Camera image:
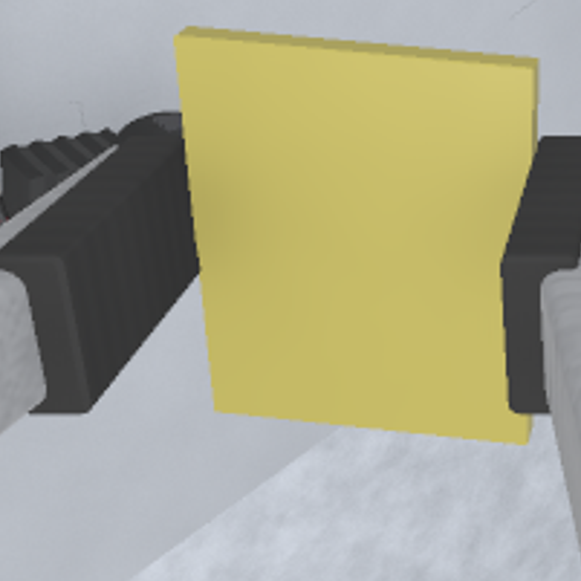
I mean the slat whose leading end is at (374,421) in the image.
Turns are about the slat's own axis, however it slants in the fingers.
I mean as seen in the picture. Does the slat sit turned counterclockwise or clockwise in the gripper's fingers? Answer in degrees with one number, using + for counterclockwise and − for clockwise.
-4
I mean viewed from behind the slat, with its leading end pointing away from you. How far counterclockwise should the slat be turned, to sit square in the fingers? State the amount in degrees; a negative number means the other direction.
4
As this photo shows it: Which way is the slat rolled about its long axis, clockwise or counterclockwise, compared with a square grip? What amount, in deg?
clockwise, 4°
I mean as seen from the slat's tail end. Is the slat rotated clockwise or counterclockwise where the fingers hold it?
clockwise
